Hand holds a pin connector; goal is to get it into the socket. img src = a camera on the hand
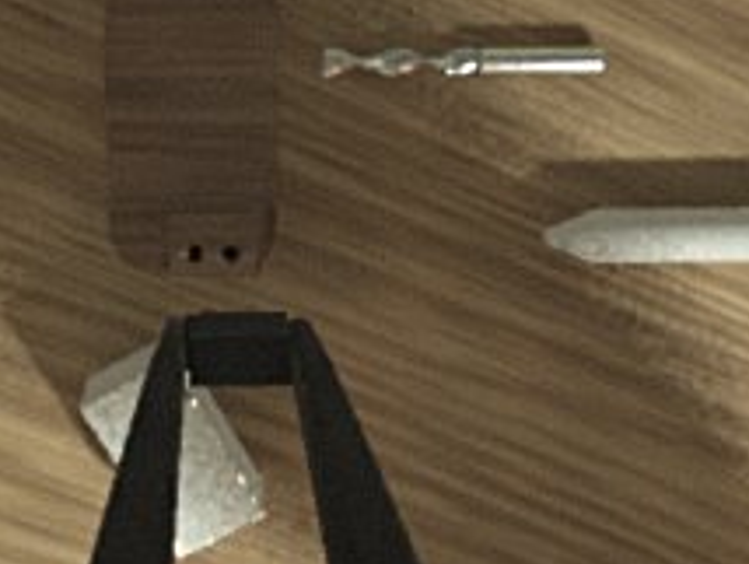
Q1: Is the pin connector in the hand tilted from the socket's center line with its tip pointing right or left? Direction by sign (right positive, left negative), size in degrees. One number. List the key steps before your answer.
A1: Tip at (231, 313)
20 mm back along its center line: (238, 350)
If it were straight, that would be at (232, 351)
The difference has a component of 5.6 px right
At about 6.02 px/mm, that's 5.6 / 6.02 = 0.9 mm
Its rear end leans asin(0.9 / 20) = 3° that way, so its tip points left
Answer: -3
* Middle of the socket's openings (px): (213, 254)
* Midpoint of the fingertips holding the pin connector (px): (237, 341)
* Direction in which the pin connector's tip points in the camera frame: [-0.05, -0.34, 0.94]
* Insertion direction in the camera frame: [0.00, -0.35, 0.94]
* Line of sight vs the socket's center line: 15°

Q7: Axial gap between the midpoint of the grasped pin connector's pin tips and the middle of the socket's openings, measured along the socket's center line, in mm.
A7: Hard to tell from this far: roughly 36 to 61 mm. A closer look would help.
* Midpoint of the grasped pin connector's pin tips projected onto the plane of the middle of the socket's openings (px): (227, 251)
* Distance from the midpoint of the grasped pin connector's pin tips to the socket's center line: 3.2 mm
